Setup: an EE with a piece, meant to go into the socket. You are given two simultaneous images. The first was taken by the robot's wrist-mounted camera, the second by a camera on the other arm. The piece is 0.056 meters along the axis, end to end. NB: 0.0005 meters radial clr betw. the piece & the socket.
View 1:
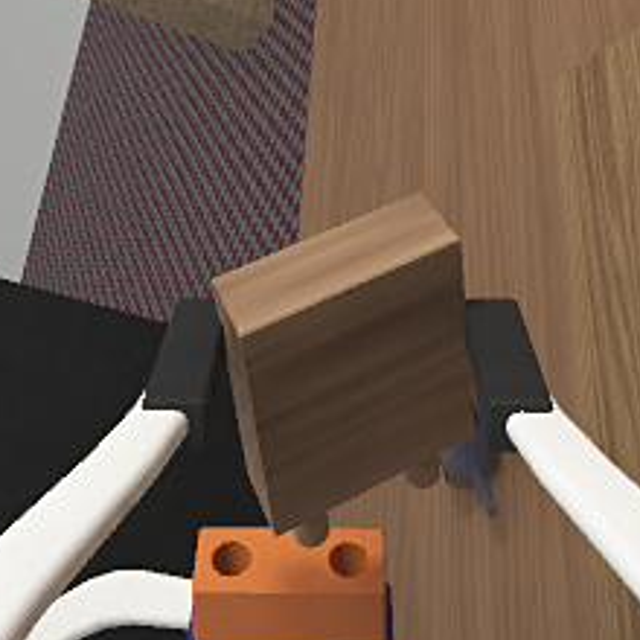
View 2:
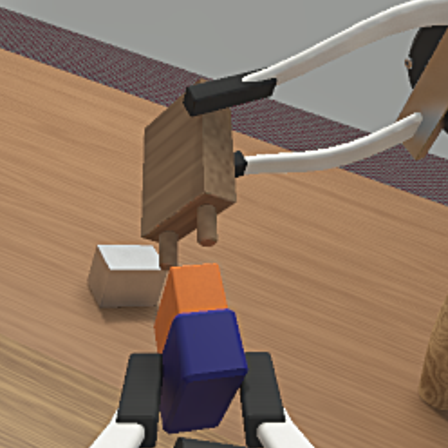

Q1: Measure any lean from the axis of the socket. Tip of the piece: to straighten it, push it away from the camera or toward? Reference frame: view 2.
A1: Toward

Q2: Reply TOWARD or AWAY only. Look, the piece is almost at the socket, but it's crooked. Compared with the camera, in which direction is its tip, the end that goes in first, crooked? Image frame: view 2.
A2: AWAY

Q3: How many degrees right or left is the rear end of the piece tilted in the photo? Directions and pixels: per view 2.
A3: 10° right.

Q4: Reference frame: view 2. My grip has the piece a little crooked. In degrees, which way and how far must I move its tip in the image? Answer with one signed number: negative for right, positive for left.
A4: -10°

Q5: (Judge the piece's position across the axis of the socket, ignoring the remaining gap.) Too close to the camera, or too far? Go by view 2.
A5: Too far.

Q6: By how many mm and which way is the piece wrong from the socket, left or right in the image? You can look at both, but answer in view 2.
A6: 3.0 mm right

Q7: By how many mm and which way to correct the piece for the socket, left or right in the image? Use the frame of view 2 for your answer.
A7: 3.0 mm left

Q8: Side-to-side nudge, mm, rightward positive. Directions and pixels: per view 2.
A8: -3.0 mm
